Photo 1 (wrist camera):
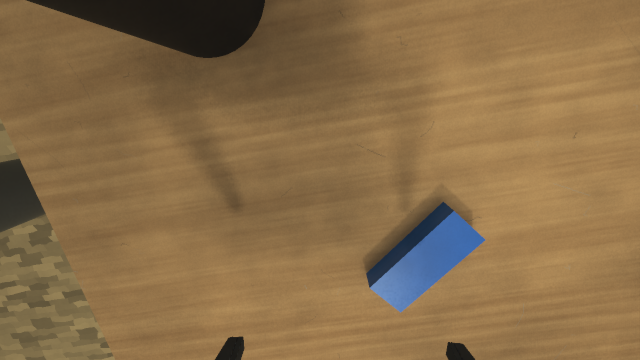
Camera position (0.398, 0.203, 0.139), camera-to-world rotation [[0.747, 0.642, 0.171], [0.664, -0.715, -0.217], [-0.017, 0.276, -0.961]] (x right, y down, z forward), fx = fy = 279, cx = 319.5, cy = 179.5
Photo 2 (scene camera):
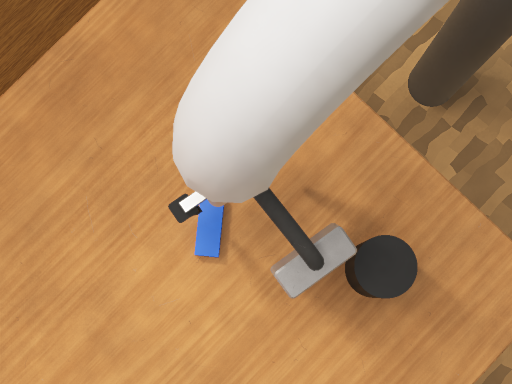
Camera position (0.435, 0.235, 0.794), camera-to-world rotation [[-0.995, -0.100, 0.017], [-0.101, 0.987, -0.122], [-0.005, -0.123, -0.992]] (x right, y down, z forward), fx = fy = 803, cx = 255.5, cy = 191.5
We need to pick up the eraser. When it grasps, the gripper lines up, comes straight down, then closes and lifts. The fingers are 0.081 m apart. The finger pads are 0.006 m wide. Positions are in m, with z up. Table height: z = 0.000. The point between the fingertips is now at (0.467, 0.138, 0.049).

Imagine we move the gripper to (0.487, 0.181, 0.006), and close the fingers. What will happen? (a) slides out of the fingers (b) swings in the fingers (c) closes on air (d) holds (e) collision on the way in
d
